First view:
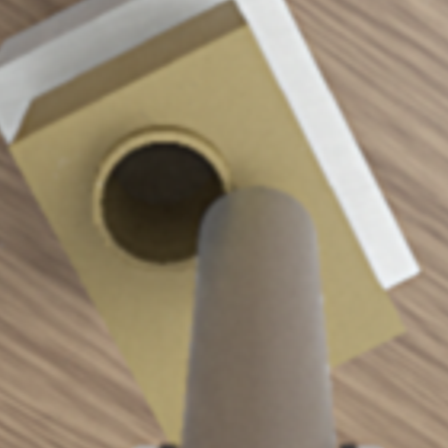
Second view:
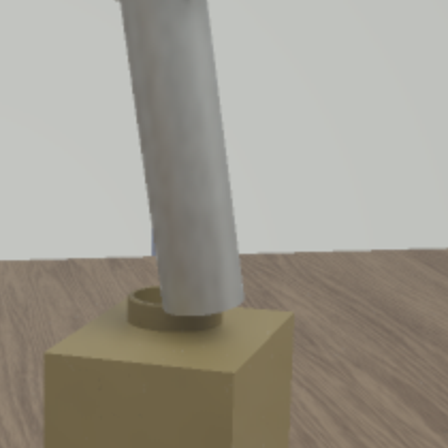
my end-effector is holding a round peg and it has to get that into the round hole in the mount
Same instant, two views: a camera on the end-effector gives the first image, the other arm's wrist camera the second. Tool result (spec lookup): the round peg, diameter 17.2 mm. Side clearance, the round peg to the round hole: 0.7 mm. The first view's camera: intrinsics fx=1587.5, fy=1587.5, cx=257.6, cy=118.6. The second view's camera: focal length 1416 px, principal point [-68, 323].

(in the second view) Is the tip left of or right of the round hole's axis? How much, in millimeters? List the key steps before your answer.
Tip at [203, 303], round hole at [175, 295]
Gap along the axis ≈ 1.5 mm
Pushed straight in, it lands at [203, 310]
Its miss has a component of 28.8 px right
Scale that way ≈ 4.64 px/mm
Offset = 28.8 / 4.64 = 6.2 mm
So: right, 6.2 mm
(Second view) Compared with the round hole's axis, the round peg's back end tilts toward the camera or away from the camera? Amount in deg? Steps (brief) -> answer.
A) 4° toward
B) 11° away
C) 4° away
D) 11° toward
If it were straight, the round peg would be seen about 77° from end-on
It's seen about 73° from end-on
Its back end leans 77 - 73 = 4° toward the camera, so its tip points away from the camera
So: A
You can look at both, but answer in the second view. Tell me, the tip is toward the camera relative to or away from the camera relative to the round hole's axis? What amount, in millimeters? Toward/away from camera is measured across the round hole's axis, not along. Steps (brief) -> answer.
The second view: tip at [203, 303], round hole at [175, 295]
The first view: tip at [258, 241], round hole at [163, 202]
Let g be the gap along the axis, d the offset away from the second view's camera, and s the offset to the right in the second view
s ≈ 6.2 mm
In the second view it looks -1.6 mm out along the axis: 0.97 g + 0.23 d = -1.6
In the first view it looks 6.2 mm out along the axis: 0.22 g - 0.73 d - 0.64 s = 6.2
Solving: g = 1.5 mm, d = -13.5 mm
So: toward, 13.5 mm
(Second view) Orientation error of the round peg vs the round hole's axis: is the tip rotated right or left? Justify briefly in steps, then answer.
Tip at [203, 303]
50 mm back along its center line: [172, 71]
If it were straight, that would be at [209, 66]
The difference has a component of 36.9 px left
At about 4.96 px/mm, that's 36.9 / 4.96 = 7.4 mm
Its back end leans asin(7.4 / 50) = 9° that way, so its tip points right
So: right
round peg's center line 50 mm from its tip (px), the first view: [258, 405]
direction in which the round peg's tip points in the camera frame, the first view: [0.00, -0.31, 0.95]
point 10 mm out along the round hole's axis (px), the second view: [175, 251]
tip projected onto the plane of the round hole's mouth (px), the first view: [257, 238]
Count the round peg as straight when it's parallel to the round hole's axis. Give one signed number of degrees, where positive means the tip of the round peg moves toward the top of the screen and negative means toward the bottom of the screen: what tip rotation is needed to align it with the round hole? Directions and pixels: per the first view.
-8
